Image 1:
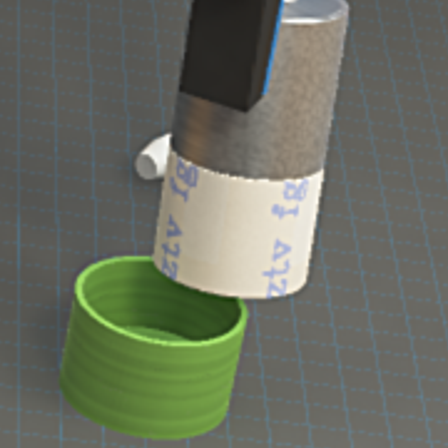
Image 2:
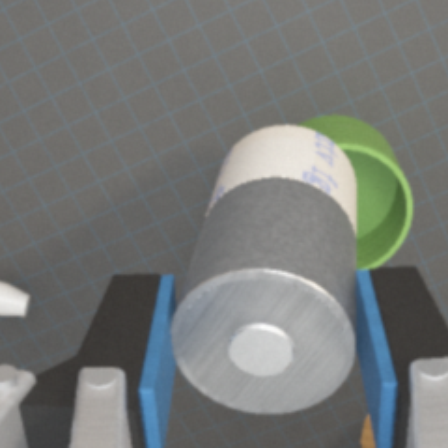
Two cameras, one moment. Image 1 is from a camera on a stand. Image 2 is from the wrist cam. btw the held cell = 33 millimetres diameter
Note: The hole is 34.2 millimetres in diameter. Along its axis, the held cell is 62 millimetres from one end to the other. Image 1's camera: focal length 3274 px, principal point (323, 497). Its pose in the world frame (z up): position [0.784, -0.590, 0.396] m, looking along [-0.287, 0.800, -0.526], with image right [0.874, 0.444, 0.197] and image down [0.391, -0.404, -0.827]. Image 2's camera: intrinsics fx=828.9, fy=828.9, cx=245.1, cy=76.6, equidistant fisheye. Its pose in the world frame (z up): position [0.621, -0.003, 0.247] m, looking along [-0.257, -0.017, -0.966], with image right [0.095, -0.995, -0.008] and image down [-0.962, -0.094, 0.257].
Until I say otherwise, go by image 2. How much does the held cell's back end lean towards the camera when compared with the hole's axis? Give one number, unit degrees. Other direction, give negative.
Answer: -4
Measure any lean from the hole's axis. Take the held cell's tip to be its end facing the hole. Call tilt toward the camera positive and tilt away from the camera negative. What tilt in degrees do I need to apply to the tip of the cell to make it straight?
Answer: -4°
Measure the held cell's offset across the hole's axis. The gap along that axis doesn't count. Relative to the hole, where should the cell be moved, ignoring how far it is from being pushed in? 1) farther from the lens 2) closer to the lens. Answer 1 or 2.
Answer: 1
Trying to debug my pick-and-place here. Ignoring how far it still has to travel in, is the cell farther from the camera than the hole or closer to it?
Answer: Closer
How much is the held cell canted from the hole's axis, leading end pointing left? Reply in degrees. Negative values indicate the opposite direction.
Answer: -7
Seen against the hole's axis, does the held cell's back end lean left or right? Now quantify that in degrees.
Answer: Left, 7°
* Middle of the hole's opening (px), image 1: (161, 300)
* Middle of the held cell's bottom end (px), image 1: (229, 269)
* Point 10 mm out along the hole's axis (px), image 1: (169, 259)
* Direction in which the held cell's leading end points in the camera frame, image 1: [-0.15, 0.90, 0.41]
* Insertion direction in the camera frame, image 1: [-0.20, 0.83, 0.53]
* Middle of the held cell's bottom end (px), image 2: (287, 187)
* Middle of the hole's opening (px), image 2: (339, 213)
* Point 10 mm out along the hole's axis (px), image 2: (343, 230)
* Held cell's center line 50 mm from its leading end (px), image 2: (267, 311)
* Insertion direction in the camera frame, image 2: [0.01, -0.26, 0.97]
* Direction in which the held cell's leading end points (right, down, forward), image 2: [0.12, -0.34, 0.93]
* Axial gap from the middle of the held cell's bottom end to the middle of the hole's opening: 5 mm
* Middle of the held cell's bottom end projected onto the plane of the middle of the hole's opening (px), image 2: (286, 179)
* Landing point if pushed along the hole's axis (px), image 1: (225, 290)
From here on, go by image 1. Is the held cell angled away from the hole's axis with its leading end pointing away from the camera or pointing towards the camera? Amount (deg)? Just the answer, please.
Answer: Towards, 8°
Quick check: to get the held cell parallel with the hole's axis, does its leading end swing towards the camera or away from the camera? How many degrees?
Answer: Away, 8°
